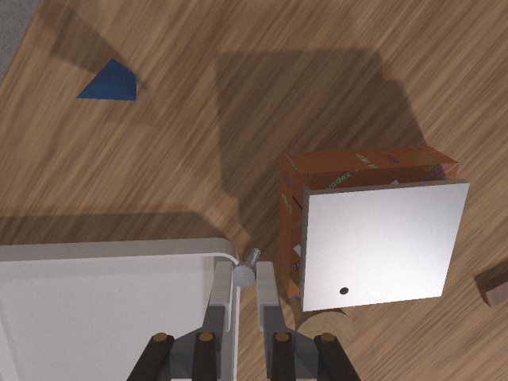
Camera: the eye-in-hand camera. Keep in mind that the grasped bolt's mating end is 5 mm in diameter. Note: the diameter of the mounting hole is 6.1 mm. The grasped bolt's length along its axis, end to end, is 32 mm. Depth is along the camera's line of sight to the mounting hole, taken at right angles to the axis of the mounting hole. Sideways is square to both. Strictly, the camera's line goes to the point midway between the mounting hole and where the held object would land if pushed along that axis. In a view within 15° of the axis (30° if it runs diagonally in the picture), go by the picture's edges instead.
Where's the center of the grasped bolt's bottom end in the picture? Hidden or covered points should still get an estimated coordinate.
(256,252)

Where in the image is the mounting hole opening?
(344,291)

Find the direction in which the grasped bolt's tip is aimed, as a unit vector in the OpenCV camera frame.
[0.23, -0.20, 0.95]

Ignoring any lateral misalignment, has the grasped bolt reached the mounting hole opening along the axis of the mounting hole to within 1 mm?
no

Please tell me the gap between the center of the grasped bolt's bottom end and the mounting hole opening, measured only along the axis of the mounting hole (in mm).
7.7 mm

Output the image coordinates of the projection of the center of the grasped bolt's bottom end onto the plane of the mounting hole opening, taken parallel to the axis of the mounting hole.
(254,244)

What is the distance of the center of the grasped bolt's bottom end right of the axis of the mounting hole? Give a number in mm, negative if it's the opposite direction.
-39.7

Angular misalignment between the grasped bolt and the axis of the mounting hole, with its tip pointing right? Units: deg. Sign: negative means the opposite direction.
+14

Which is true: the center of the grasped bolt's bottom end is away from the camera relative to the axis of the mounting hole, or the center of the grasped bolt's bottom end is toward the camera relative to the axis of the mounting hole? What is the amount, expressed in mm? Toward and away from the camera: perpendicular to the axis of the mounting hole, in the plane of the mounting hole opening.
toward, 60.2 mm

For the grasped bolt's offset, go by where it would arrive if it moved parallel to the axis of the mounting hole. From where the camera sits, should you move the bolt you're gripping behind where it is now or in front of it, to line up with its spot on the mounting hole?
Behind

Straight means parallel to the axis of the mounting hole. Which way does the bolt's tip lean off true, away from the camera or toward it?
Away

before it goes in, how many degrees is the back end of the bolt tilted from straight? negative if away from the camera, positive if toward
+20°
